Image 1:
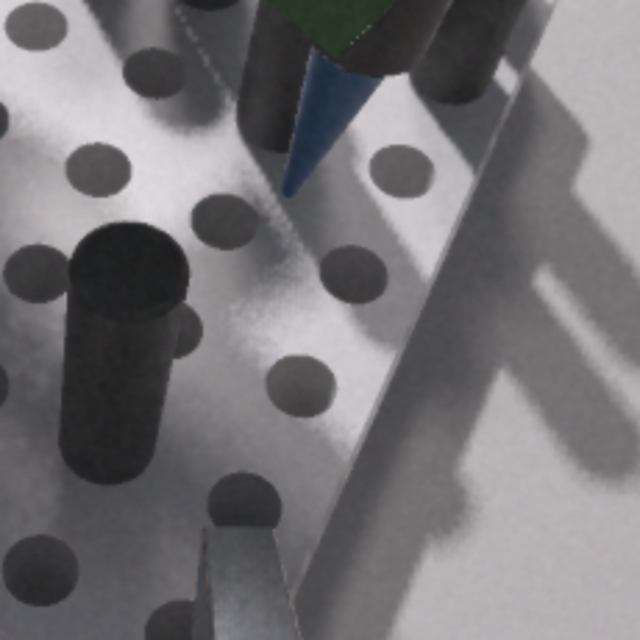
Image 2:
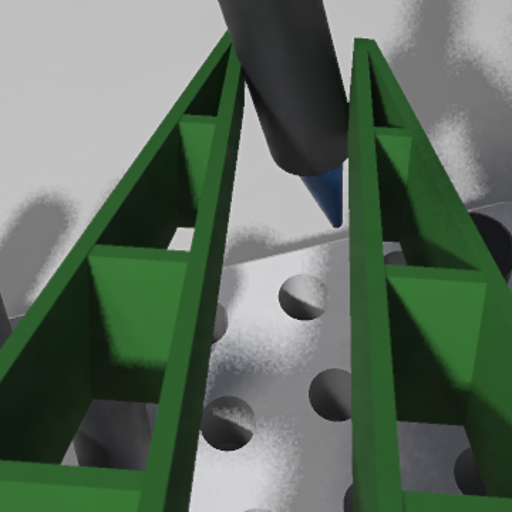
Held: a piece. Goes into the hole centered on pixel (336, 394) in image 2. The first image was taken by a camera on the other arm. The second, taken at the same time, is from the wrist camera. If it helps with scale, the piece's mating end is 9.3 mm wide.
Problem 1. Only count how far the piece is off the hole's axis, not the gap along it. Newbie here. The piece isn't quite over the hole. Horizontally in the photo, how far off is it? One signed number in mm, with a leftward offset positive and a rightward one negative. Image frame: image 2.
+4 mm
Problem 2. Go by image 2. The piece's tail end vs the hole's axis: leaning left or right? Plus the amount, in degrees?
13° left
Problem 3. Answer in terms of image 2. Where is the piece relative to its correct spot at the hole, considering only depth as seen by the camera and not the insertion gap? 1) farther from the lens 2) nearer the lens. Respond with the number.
1
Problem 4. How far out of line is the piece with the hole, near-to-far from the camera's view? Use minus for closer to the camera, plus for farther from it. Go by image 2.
+11 mm
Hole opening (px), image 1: [167, 328]
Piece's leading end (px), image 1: [288, 192]
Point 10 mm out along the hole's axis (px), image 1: [174, 291]
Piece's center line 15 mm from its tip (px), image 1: [334, 92]
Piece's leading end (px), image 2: [336, 223]
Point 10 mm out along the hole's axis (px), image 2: [339, 370]
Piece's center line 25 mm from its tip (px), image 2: [310, 132]
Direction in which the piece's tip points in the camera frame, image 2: [0.21, 0.69, 0.69]
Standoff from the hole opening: 41 mm
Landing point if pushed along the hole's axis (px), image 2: [323, 338]
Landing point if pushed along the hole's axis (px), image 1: [237, 365]
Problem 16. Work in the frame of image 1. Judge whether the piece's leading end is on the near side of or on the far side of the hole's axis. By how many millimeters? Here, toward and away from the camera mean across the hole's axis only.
3 mm to the near side
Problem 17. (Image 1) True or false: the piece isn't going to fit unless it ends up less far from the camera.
False
